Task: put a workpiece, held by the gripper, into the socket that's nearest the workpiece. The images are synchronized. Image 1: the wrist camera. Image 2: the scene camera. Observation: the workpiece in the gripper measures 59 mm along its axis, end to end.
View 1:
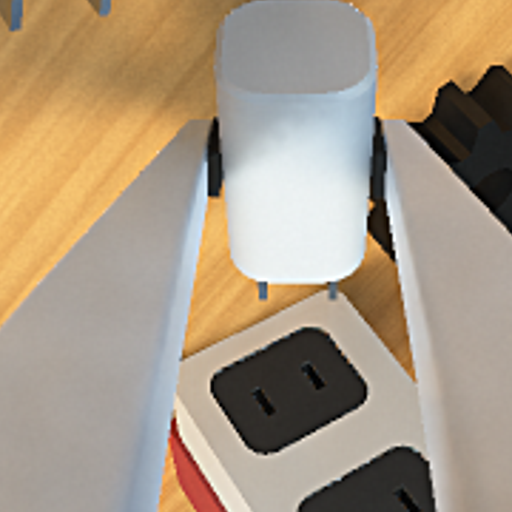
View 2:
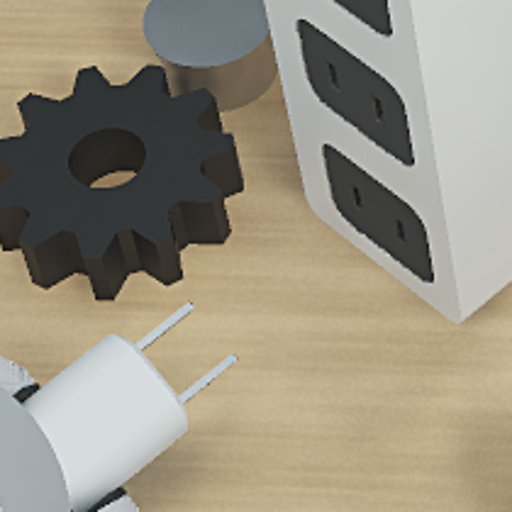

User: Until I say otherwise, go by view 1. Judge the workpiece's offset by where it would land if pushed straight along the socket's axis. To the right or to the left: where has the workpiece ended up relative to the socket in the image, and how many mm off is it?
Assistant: To the right, 1.9 mm
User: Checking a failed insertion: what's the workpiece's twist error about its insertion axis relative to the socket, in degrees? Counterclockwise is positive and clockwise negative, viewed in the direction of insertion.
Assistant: -31.7°
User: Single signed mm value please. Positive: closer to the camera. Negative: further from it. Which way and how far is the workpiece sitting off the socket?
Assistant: 3.4
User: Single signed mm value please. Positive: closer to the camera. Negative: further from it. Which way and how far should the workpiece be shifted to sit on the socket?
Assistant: -3.4
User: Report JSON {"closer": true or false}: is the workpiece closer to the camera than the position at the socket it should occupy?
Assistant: {"closer": true}
